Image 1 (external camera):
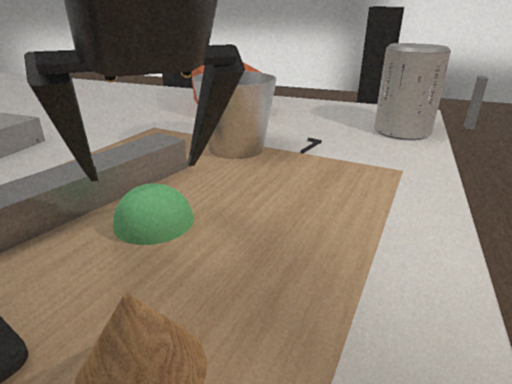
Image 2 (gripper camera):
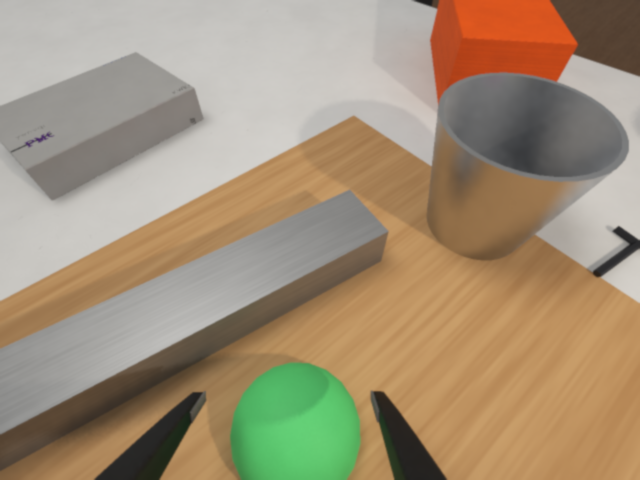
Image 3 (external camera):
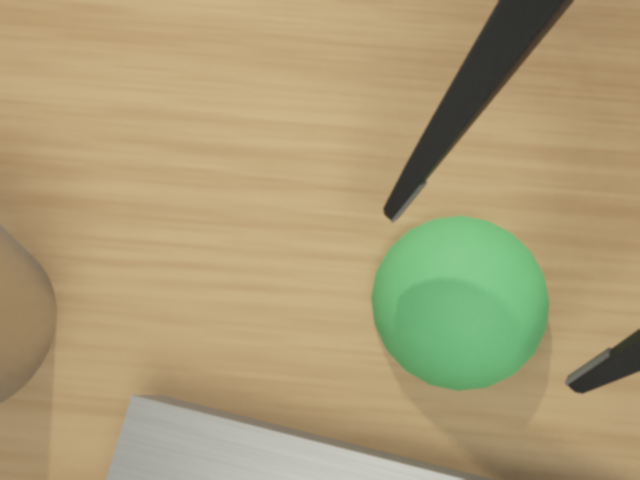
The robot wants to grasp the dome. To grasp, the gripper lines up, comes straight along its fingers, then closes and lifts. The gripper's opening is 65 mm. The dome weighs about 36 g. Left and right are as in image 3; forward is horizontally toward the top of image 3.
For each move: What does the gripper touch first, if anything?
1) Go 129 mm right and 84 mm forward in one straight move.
Nothing
